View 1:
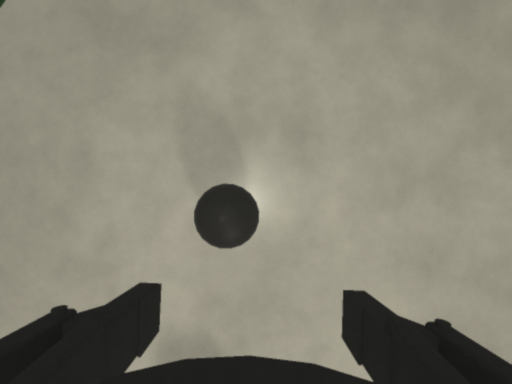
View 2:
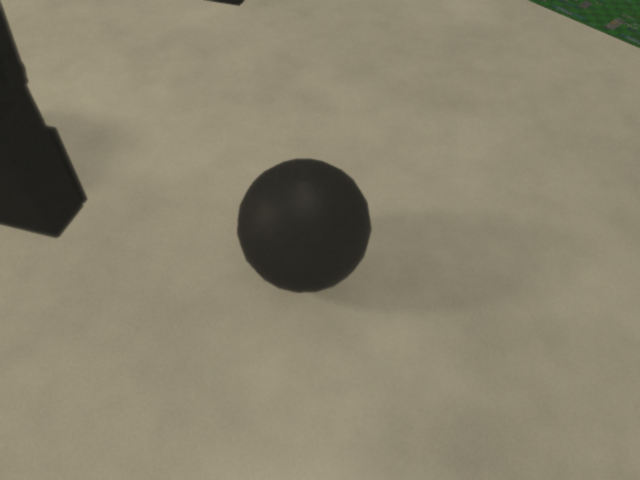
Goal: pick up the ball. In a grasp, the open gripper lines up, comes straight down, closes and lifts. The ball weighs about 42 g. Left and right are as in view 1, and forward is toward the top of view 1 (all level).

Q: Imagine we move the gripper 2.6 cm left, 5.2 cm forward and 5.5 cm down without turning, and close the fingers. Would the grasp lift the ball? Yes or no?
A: No

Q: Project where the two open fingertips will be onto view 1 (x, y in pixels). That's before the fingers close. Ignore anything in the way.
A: (155, 199) and (277, 203)

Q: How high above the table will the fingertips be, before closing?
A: 4.2 cm

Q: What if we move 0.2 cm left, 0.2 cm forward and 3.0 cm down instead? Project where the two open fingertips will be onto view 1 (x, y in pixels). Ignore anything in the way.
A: (176, 281) and (320, 286)

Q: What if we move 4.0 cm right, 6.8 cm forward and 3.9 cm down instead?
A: (245, 175) and (379, 180)
